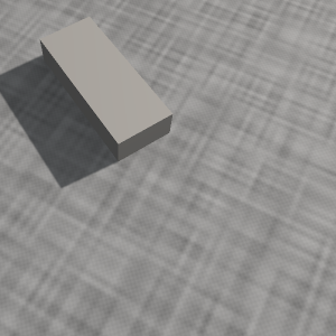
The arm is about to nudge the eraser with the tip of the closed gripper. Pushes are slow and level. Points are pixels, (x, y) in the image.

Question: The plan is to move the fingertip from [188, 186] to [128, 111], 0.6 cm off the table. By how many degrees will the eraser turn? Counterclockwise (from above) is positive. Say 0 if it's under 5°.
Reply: 0
